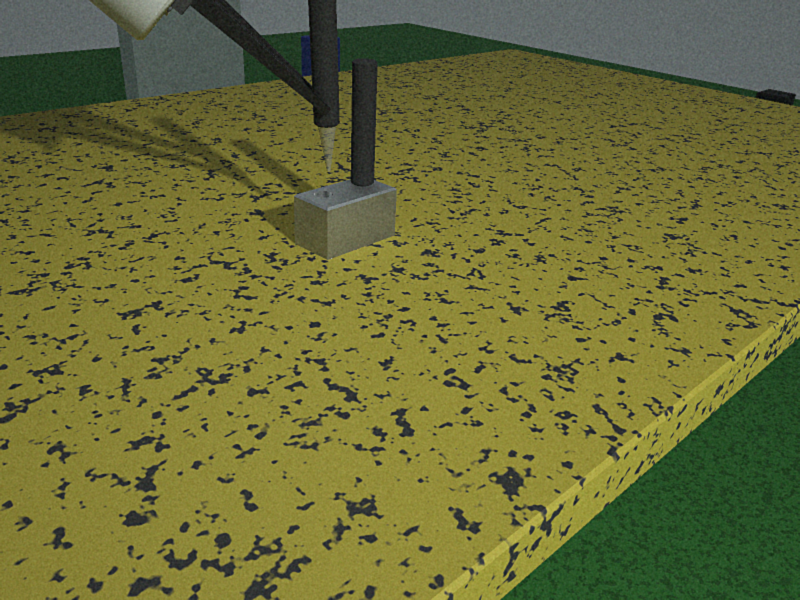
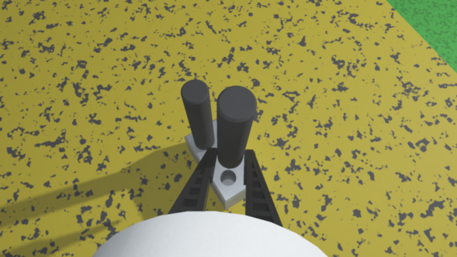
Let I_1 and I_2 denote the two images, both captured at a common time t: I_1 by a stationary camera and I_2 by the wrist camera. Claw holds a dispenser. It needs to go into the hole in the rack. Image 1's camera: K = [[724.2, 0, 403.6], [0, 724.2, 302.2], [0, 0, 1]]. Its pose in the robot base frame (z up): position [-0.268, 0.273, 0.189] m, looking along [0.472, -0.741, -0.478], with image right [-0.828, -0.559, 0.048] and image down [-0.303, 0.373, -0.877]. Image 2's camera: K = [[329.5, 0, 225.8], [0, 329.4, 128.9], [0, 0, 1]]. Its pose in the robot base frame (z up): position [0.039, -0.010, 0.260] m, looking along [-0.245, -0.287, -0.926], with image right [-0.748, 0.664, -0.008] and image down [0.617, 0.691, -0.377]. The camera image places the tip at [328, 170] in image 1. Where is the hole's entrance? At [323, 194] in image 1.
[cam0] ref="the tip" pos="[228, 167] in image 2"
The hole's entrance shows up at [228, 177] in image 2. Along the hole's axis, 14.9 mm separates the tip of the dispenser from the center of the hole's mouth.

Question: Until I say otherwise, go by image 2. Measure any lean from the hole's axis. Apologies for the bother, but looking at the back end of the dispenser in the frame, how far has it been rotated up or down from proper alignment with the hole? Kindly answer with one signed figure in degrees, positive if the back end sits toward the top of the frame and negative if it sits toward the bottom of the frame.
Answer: -2°
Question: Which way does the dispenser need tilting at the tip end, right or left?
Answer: Right
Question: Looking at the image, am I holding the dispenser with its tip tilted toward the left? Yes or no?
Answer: Yes
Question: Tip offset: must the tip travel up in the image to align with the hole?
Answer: no
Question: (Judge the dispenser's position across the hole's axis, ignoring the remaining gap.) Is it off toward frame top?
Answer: Yes
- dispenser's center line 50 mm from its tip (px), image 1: [325, 86]
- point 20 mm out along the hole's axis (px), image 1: [323, 162]
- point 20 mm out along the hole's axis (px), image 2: [228, 170]
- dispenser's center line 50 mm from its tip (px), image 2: [231, 145]
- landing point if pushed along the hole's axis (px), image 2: [228, 173]
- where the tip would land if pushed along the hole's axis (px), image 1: [328, 194]
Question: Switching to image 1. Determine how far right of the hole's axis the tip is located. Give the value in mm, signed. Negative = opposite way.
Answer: 3.1
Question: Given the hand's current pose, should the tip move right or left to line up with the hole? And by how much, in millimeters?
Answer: left, 3.1 mm
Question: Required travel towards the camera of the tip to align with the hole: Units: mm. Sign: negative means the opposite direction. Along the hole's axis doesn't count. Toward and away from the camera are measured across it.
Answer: 0.1
